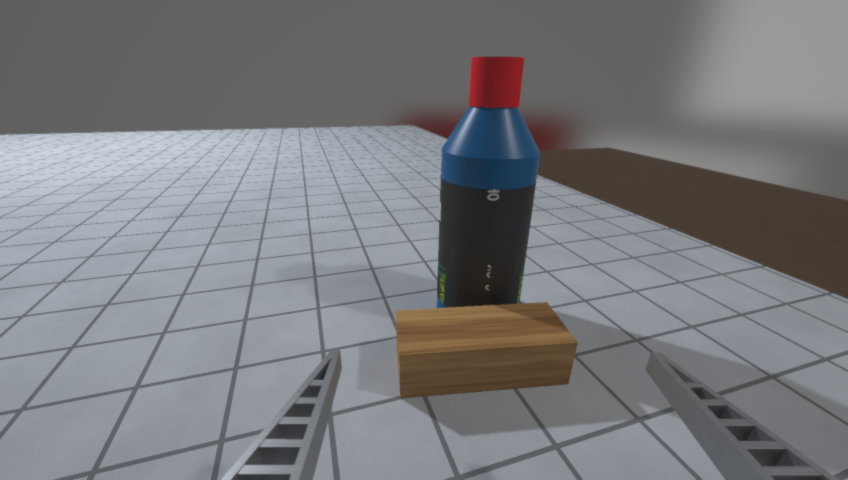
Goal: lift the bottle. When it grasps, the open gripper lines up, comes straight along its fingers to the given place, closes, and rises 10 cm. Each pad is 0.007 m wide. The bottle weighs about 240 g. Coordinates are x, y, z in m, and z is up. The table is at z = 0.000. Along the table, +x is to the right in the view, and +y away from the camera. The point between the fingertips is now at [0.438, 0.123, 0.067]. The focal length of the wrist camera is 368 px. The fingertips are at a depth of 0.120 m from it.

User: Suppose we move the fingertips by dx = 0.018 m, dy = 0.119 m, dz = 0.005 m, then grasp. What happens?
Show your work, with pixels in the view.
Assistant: Open fingertips: [410, 218] and [572, 219]
Their height above the table: 0.073 m
Way in: clear.
The fingers overlap it by 0.021 m from their tips.
Width at the pads: 0.054 m
Once gripped, the pads press on it about 20° from head-on.
Weight: about 240 g
Center of mass: [483, 222]
The pads can hold that.
Answer: It's held firmly, and lifts cleanly.
